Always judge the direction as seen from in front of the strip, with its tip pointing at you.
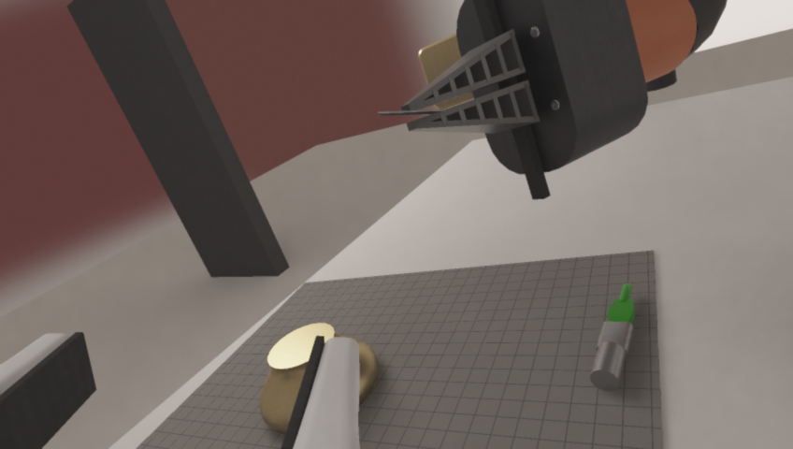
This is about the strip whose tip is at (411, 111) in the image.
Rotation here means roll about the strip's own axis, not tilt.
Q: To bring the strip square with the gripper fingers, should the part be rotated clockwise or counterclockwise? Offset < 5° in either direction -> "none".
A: Counterclockwise
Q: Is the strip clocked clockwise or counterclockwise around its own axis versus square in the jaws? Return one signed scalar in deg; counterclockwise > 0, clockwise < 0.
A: -17
